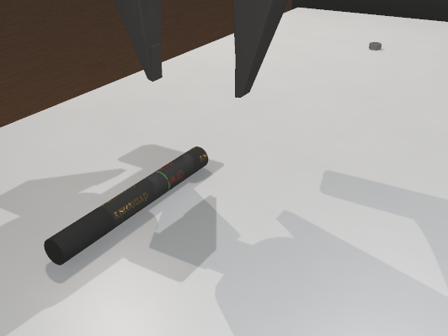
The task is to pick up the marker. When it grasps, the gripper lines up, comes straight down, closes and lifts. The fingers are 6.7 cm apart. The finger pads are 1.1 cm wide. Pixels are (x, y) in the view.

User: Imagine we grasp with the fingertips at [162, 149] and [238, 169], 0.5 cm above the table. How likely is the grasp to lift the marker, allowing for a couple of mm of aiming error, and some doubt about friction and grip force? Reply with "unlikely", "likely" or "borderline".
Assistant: likely
